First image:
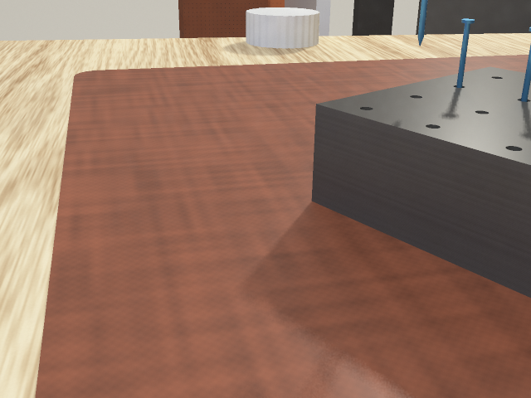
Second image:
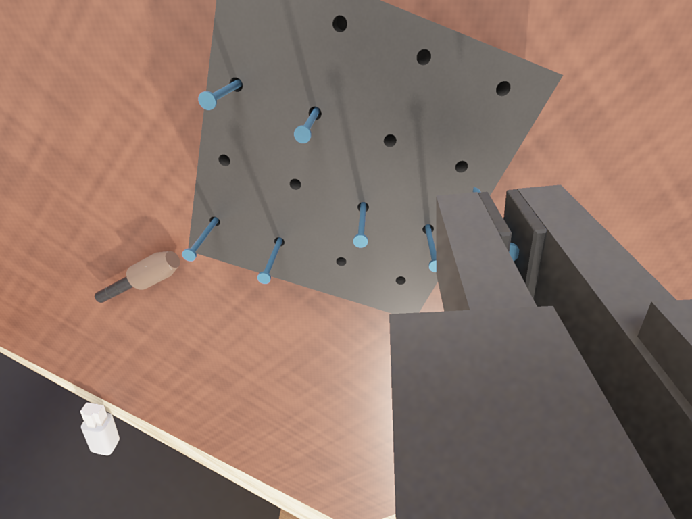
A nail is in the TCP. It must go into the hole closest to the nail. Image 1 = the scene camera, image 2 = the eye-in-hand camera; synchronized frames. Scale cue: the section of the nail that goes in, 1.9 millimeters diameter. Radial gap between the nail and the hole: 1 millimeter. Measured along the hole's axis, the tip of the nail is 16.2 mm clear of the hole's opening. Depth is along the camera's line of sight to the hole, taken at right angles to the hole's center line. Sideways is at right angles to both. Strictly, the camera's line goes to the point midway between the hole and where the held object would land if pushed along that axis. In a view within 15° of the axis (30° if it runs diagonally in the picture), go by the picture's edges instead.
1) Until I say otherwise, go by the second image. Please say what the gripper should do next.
It's lined up and straight, so slide it straight in.
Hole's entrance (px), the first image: [416, 96]
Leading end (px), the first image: [419, 46]
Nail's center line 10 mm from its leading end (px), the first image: [423, 13]
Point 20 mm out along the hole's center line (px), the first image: [422, 33]
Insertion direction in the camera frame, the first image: [-0.01, 0.92, 0.39]
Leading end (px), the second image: [474, 187]
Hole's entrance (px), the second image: [461, 166]
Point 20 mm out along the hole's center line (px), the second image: [474, 192]
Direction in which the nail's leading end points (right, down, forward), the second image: [0.07, -0.55, 0.83]
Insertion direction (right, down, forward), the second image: [0.07, -0.55, 0.83]
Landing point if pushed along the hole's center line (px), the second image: [463, 166]
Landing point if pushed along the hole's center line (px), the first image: [414, 96]
